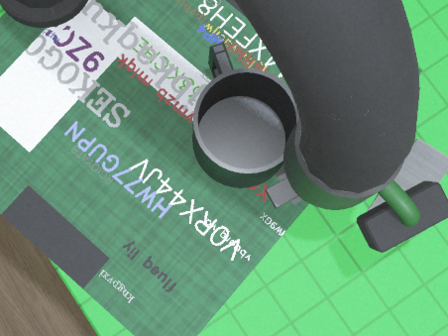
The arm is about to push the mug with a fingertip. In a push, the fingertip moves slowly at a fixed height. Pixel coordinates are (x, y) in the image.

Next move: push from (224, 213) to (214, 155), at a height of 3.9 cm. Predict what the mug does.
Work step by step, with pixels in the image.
In the image, it goes mostly up.
The center of mass is at (240, 125).
The push's line passes left of the center of mass.
Pushing up, left of the center of mass, turns it clockwise.
Answer: It slides, and turns clockwise by about 5° (seen from above).
